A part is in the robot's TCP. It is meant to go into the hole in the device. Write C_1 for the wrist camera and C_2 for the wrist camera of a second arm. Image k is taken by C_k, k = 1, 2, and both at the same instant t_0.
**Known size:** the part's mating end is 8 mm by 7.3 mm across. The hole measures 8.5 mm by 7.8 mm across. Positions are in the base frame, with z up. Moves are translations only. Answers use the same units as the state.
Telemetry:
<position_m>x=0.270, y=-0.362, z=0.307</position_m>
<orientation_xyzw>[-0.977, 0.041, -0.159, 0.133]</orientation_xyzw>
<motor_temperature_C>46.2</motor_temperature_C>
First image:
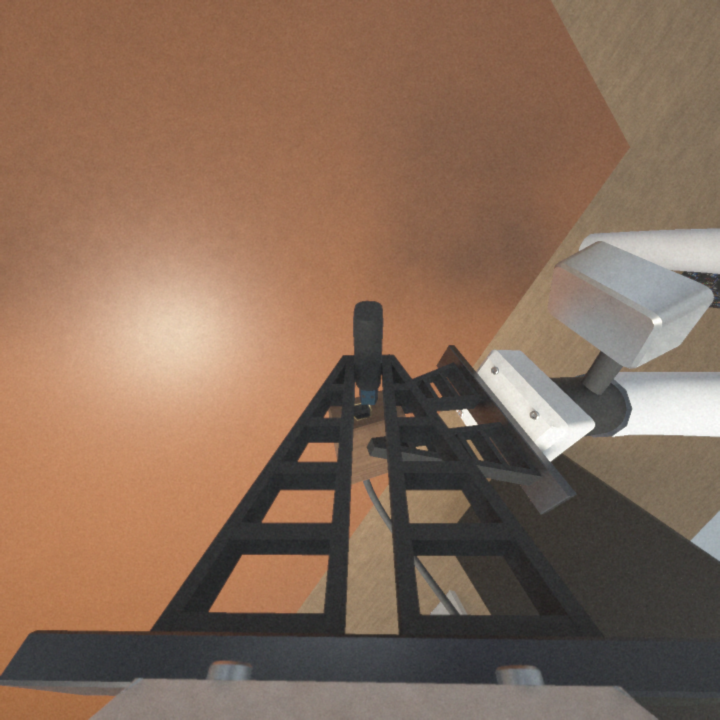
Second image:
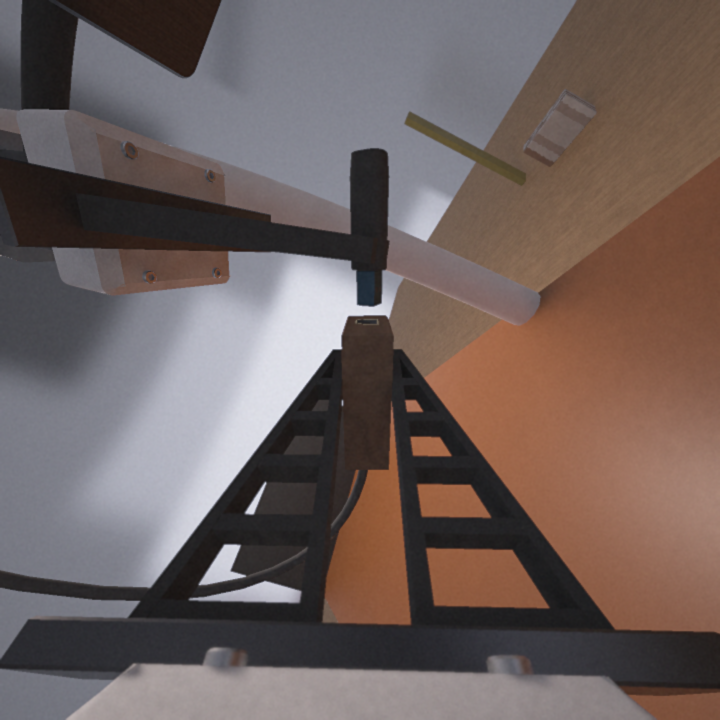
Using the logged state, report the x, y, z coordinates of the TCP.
x=0.270, y=-0.362, z=0.307
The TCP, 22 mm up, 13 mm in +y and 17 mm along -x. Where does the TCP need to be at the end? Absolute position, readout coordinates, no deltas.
x=0.253, y=-0.349, z=0.329
